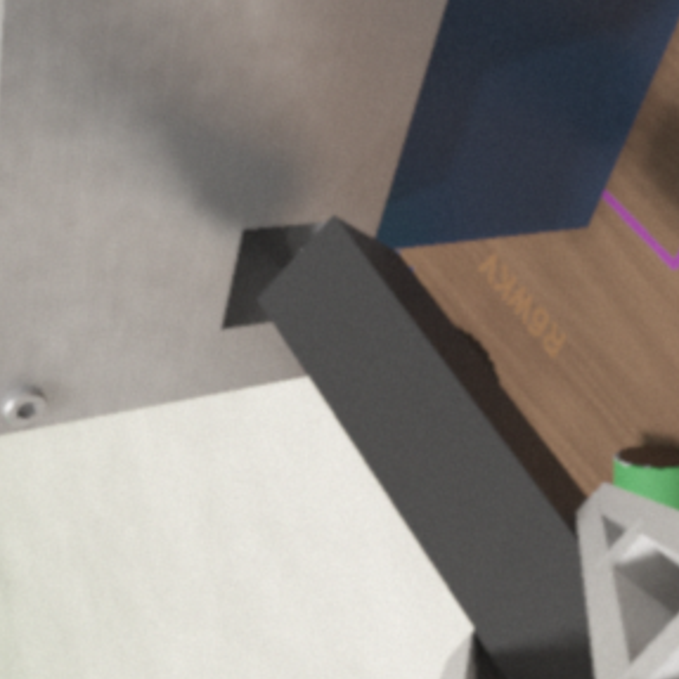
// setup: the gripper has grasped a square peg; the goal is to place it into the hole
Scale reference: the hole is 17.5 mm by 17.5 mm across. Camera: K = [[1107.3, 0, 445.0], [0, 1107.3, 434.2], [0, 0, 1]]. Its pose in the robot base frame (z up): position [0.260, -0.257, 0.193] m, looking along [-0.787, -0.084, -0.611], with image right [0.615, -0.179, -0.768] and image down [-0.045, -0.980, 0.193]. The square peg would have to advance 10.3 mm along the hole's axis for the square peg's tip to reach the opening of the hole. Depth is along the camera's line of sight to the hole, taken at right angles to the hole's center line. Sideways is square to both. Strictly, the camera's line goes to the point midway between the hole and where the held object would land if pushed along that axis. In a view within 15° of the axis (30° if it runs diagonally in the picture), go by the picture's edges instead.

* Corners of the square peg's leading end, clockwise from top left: (332, 213), (398, 251), (326, 328), (255, 297)
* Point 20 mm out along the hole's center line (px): (355, 358)
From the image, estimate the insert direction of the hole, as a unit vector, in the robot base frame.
[-0.72, 0.69, 0.00]
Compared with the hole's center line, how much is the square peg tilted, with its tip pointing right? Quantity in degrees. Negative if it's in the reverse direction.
5
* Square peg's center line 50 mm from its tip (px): (527, 551)
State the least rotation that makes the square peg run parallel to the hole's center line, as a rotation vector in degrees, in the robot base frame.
[1, 1, 5]
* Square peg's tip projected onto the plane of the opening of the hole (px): (292, 233)
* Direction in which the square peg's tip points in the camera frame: [-0.51, -0.72, 0.47]
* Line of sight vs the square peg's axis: 52°
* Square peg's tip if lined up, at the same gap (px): (319, 316)
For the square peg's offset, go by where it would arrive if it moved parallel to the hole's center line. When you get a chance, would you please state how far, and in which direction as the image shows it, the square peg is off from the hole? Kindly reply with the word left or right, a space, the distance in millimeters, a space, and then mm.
right 5 mm
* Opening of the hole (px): (283, 274)
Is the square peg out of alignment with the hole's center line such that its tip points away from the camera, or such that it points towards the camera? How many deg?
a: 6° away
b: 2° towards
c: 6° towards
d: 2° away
b
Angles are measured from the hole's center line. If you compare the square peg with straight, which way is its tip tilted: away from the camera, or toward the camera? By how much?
Toward the camera, 2 degrees
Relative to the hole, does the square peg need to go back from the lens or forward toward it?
Back from the lens, 5 mm.
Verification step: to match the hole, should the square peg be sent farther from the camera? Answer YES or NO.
YES
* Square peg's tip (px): (329, 274)
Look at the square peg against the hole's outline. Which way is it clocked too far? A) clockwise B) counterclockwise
A
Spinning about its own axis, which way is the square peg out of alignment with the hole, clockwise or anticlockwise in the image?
It's out clockwise.
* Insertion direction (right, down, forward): [-0.57, -0.65, 0.51]
